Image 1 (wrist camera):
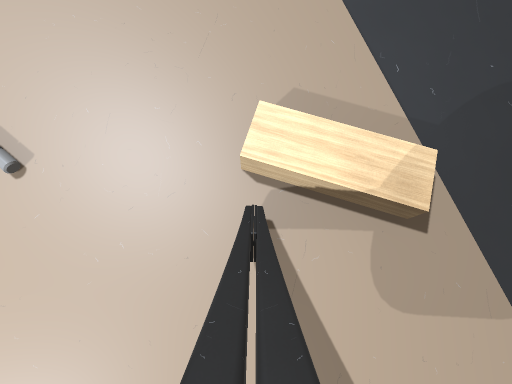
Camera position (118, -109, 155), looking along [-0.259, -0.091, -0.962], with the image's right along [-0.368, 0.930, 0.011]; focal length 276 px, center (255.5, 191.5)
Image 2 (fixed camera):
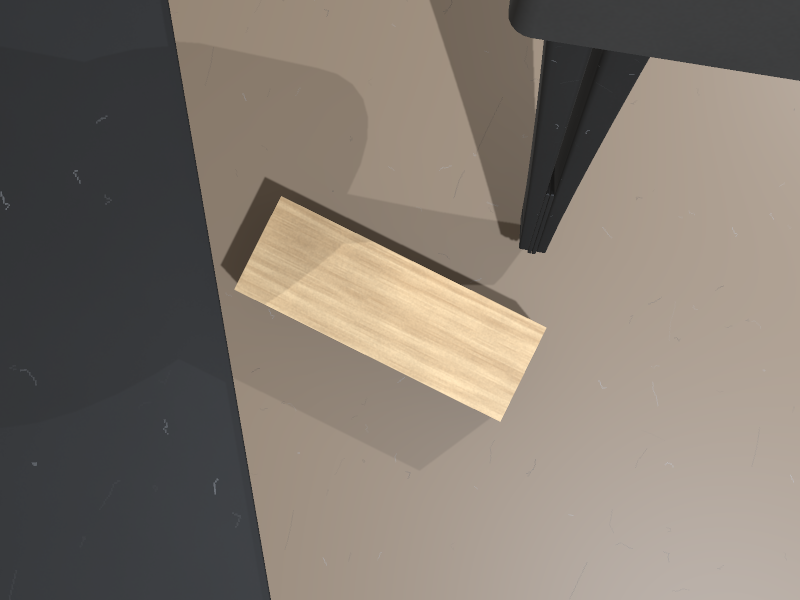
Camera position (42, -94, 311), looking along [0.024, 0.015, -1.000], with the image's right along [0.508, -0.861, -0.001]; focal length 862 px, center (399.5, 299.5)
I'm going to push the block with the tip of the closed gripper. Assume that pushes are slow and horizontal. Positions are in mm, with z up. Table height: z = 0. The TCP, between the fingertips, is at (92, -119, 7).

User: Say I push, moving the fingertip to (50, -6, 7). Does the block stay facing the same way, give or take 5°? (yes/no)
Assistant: yes
